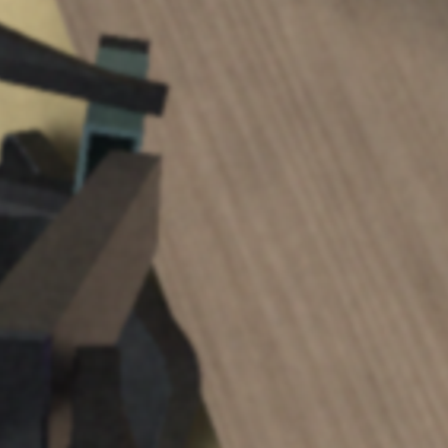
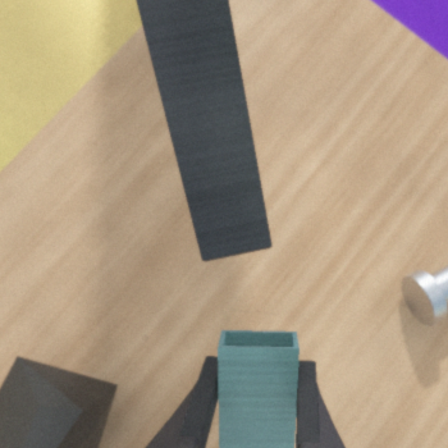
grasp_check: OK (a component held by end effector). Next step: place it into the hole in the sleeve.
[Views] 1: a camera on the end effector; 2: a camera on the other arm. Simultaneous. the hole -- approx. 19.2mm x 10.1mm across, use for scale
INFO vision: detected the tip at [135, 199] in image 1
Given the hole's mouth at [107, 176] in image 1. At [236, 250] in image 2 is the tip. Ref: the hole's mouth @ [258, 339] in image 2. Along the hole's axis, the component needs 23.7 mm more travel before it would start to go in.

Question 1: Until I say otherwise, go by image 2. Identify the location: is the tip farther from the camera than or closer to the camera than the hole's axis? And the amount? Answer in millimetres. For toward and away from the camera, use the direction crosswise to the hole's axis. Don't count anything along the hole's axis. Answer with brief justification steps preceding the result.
Image 2: tip at [236, 250], hole at [258, 339]
Image 1: tip at [135, 199], hole at [107, 176]
Let g be the gap along the axis, d the offset away from image 2's camera, and s the offset to the right in image 2
s ≈ -6.4 mm
In image 2 it looks 24.2 mm out along the axis: 0.92 g + 0.38 d + 0.01 s = 24.2
In image 1 it looks 5.9 mm across the axis (right is positive): 1.0 d + 0.01 s = 5.9
Solving: g = 23.9 mm, d = 6.0 mm
So: Farther, 6.0 mm
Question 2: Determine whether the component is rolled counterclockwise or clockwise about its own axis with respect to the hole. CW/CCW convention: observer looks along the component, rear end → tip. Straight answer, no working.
Counterclockwise
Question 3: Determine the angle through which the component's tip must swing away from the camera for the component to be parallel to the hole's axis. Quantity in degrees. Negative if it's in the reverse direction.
-7
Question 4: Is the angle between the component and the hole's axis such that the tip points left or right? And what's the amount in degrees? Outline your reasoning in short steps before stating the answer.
Tip at [236, 250]
50 mm back along its center line: [191, 41]
If it were straight, that would be at [236, 40]
The difference has a component of 43.3 px left
At about 4.38 px/mm, that's 43.3 / 4.38 = 9.9 mm
Its rear end leans asin(9.9 / 50) = 11° that way, so its tip points right
So: Right, 11 degrees
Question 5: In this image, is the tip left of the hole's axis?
Yes
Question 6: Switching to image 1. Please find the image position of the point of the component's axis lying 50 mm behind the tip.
[91, 270]
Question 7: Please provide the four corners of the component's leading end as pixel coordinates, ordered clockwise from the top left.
[115, 154], [158, 156], [154, 244], [112, 241]
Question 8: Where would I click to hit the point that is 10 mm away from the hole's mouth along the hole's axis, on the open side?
[104, 196]
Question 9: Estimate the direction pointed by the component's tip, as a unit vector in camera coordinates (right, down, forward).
[0.15, -0.26, 0.95]
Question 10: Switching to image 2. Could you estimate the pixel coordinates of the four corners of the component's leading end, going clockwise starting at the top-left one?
[204, 251], [265, 238], [269, 248], [205, 261]
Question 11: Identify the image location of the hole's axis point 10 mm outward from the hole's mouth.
[259, 305]
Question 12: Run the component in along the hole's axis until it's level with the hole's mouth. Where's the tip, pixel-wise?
[236, 330]
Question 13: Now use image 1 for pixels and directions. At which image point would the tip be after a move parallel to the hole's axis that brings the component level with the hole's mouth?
[138, 151]
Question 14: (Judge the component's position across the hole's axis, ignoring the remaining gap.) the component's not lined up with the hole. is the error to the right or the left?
to the right
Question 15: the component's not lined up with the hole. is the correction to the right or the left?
to the left
